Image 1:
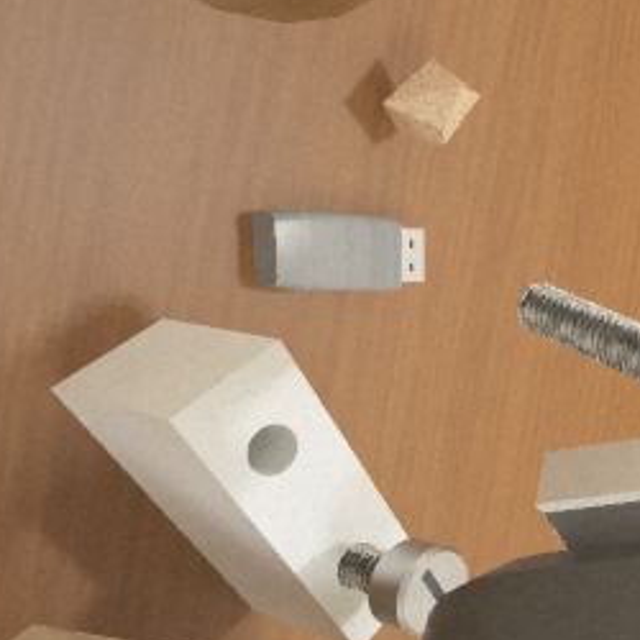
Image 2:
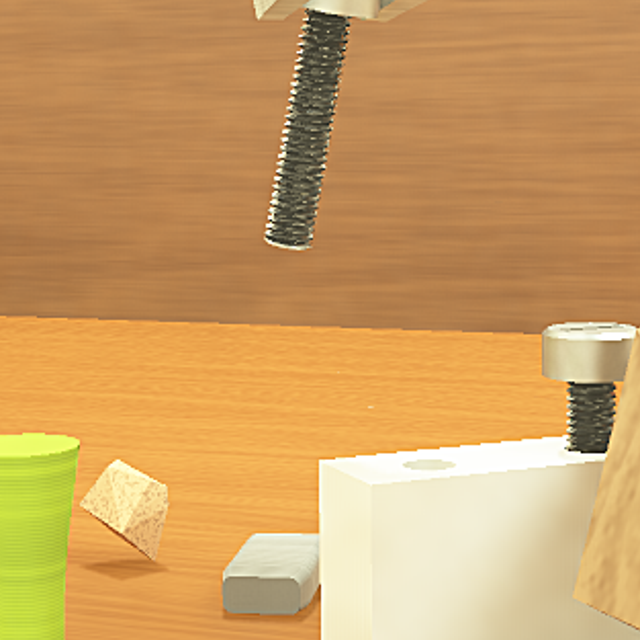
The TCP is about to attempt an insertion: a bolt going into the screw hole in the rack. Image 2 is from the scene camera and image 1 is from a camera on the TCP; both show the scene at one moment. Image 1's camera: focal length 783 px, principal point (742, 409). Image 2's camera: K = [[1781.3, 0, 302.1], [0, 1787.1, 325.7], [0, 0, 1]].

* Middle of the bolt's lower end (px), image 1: (535, 305)
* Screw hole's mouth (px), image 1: (273, 450)
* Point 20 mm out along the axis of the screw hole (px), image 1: (346, 469)
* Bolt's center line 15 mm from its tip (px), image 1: (591, 330)
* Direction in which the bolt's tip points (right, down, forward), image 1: [-0.82, -0.37, 0.44]
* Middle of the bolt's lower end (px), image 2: (287, 244)
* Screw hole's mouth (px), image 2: (429, 464)
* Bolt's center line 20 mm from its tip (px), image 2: (304, 147)
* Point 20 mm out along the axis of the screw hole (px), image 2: (428, 358)
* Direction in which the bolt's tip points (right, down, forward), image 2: [-0.18, 0.95, 0.25]
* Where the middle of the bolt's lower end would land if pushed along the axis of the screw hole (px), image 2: (290, 434)
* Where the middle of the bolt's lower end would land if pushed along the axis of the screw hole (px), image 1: (392, 287)
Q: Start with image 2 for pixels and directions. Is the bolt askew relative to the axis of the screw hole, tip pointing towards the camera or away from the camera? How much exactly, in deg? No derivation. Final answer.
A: 7° away
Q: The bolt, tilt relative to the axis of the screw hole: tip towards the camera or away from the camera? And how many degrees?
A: 7° away
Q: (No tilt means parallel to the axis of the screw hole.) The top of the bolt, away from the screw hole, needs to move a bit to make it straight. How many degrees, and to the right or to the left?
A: 11° to the left
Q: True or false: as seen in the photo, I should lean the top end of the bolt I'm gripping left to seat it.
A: True
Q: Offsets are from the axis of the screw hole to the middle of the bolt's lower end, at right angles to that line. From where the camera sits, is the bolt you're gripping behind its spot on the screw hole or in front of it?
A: Behind
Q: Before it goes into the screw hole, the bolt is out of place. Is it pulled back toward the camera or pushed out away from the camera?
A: Pushed out
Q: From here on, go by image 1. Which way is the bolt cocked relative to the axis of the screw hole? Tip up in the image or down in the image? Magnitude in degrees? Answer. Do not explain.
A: 13° up
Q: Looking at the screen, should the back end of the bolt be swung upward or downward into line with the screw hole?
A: upward
